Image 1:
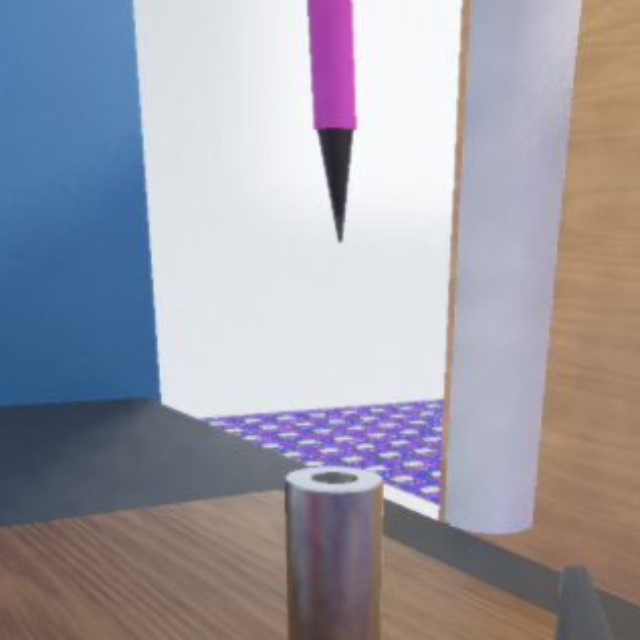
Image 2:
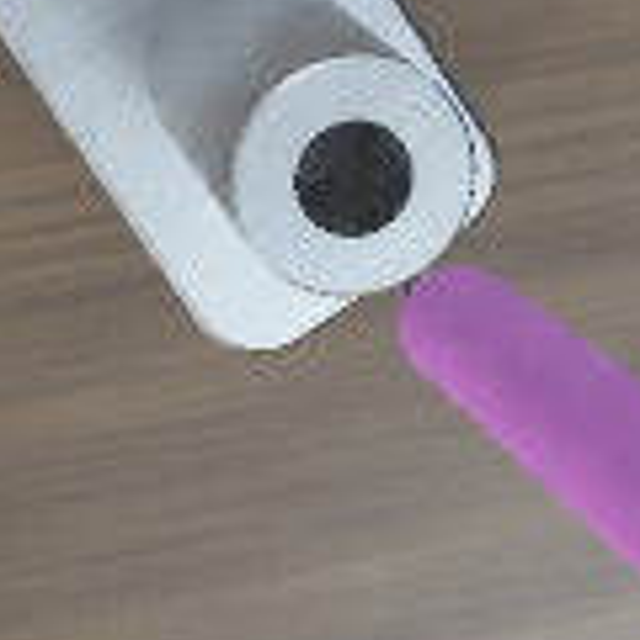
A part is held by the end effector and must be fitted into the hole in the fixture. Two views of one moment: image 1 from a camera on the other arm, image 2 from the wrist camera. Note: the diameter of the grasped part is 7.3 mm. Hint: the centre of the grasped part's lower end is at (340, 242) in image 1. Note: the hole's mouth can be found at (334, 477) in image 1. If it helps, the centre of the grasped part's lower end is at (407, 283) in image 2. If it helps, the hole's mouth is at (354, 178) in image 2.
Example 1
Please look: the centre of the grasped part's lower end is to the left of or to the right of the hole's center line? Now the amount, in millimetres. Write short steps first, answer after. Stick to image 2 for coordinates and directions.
Leading end at (407, 283), hole at (354, 178)
Gap along the axis ≈ 42.6 mm
Pushed straight in, it lands at (312, 177)
Its miss has a component of 41.6 px to the left
Scale that way ≈ 12.75 px/mm
Offset = 41.6 / 12.75 = 3.3 mm
Answer: 3.3 mm left
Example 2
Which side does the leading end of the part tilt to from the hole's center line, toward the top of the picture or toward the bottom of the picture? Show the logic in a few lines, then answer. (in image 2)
Leading end at (407, 283)
50 mm back along its center line: (571, 415)
If it were straight, that would be at (568, 463)
The difference has a component of 47.8 px toward the top of the picture
At about 17.82 px/mm, that's 47.8 / 17.82 = 2.7 mm
Its tail end leans asin(2.7 / 50) = 3° that way, so its leading end points toward the bottom of the picture
Answer: Down
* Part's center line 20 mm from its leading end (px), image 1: (334, 112)
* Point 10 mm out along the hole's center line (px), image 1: (334, 426)
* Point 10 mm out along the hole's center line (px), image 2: (375, 201)
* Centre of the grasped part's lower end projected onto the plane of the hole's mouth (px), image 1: (339, 481)
